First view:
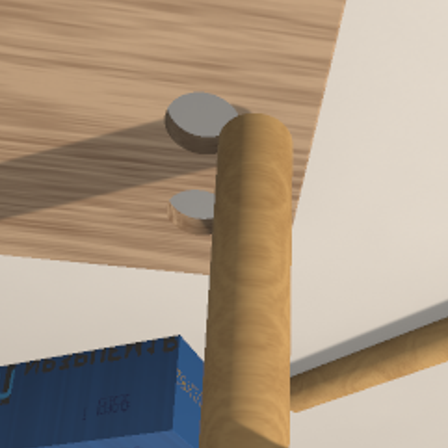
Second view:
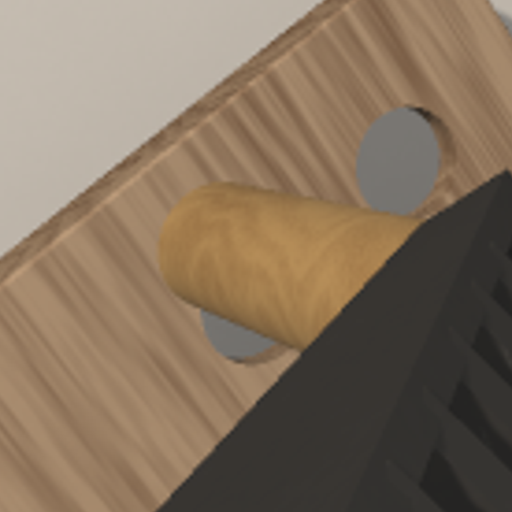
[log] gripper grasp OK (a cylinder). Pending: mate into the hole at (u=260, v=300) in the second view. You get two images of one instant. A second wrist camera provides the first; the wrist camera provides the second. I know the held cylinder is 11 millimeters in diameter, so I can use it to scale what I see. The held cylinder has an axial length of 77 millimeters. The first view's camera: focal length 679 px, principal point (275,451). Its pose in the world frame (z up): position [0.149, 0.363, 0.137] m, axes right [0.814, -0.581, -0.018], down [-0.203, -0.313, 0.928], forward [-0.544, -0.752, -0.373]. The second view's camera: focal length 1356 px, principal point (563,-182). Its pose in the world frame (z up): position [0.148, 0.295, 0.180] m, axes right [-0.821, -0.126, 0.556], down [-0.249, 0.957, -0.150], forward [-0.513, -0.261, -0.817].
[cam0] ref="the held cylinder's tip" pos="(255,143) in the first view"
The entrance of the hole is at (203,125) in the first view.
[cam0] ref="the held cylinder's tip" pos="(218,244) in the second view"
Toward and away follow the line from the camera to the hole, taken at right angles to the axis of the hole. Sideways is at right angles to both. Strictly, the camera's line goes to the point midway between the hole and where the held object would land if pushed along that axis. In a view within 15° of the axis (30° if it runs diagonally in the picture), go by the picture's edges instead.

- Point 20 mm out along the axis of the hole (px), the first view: (194,232)
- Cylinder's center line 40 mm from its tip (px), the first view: (246,384)
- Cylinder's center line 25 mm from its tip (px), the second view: (334,279)
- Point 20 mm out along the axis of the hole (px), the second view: (351,334)
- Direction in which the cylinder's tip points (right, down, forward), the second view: [-0.56, 0.15, 0.82]
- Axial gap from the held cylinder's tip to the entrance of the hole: 3 mm
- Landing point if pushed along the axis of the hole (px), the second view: (205,240)
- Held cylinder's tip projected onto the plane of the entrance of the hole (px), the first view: (256,127)
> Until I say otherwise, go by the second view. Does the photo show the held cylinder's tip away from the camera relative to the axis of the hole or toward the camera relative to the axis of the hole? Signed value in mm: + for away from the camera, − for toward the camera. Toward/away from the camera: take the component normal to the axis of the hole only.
-7
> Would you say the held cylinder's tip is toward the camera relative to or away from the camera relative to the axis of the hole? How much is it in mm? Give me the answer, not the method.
Toward, 7 mm
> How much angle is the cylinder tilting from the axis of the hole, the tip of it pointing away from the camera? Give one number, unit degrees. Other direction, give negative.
0.0
